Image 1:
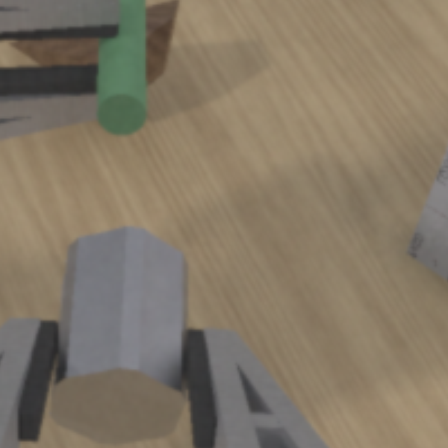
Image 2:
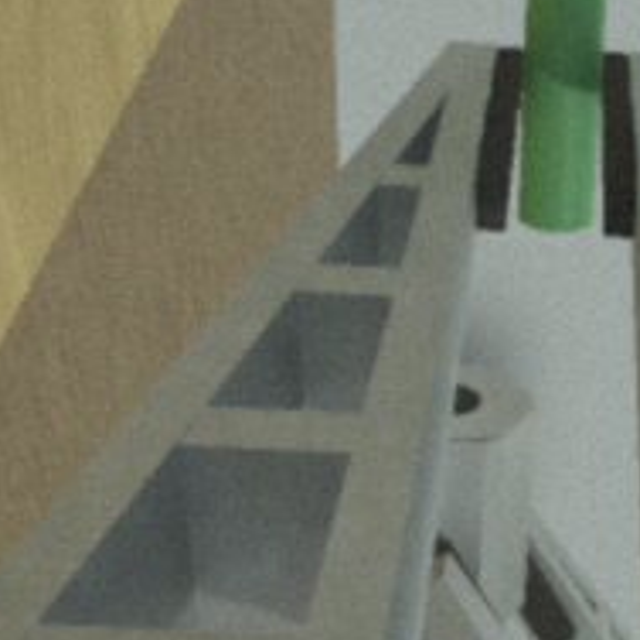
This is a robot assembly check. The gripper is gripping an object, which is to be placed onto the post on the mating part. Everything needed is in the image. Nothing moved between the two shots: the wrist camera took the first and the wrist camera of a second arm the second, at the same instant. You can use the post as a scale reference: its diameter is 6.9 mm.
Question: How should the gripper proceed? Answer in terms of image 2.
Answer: Shift the object 9.7 mm right and 1.2 mm toward the camera. Then slide it straight on.
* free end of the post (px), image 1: [121, 115]
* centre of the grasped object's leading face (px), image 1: [124, 270]
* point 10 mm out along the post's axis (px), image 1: [121, 165]
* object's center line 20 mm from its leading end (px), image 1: [118, 391]
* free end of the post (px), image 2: [555, 218]
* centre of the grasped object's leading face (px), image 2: [445, 399]
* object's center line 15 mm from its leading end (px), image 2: [440, 533]
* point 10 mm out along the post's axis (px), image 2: [550, 318]
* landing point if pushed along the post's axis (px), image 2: [448, 209]
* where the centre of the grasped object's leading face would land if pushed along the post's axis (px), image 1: [125, 170]
